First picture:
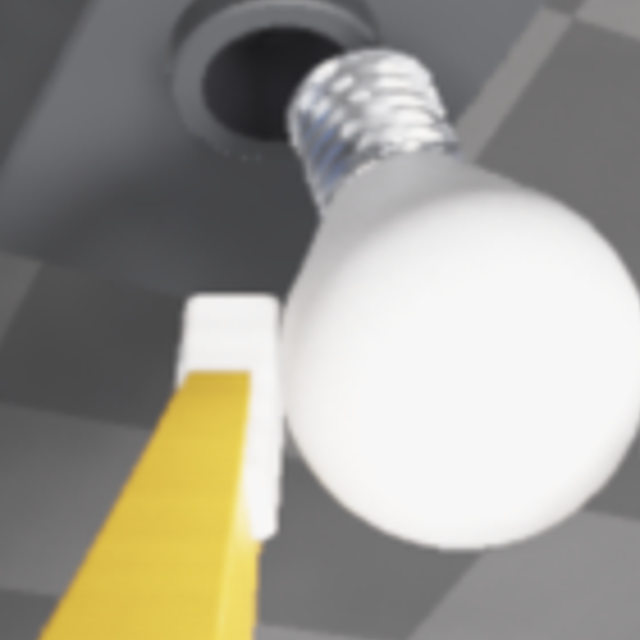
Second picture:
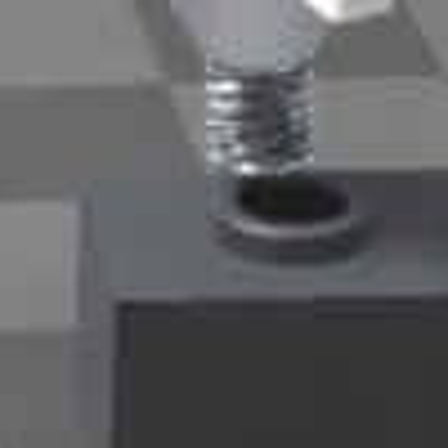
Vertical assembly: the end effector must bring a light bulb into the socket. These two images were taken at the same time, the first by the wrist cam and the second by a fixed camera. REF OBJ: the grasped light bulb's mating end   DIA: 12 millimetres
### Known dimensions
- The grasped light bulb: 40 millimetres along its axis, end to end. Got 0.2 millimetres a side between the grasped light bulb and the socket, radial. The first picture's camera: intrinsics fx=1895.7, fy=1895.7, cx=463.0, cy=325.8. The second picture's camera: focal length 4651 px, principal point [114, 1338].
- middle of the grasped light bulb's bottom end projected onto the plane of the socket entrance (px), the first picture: [354, 82]
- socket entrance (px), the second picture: [292, 202]
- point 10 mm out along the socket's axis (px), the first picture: [291, 174]
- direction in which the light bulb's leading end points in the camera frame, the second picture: [0.05, 0.88, 0.47]
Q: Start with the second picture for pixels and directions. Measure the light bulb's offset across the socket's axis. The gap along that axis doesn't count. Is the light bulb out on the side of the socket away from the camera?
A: Yes
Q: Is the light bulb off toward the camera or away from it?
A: away
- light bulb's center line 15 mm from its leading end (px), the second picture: [258, 25]
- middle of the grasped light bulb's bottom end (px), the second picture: [263, 163]
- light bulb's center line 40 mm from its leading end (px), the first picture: [521, 504]
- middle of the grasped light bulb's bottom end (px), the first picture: [358, 102]
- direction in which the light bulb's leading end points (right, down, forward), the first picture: [-0.31, -0.74, 0.60]
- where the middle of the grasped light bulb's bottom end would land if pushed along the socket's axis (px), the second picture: [262, 183]
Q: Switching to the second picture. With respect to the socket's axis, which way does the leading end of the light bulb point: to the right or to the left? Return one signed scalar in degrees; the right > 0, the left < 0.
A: 5
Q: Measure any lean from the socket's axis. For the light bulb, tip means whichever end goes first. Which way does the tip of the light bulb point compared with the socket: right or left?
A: Right
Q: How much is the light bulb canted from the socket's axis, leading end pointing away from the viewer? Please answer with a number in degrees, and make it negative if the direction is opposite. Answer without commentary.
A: -8
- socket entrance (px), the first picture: [279, 85]
